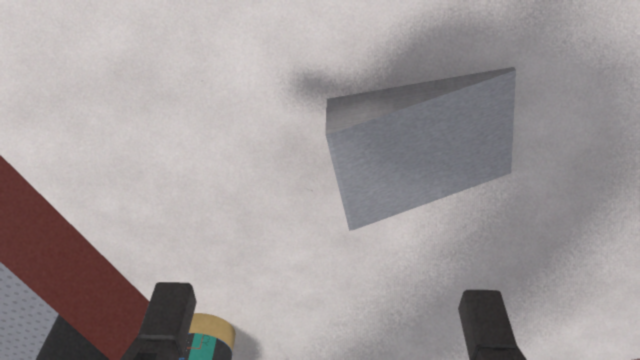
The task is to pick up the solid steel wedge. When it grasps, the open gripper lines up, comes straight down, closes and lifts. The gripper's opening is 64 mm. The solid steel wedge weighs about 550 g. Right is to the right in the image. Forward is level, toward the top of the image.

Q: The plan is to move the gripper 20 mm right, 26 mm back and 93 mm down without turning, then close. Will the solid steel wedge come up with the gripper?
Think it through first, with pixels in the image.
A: Open fingertips: [302, 150] and [455, 153]
Their height above the table: 24 mm
Way in: clear.
The fingers overlap it by 3 mm from their tips.
They meet a corner or a slope.
That's too steep for friction to hold.
Answer: No
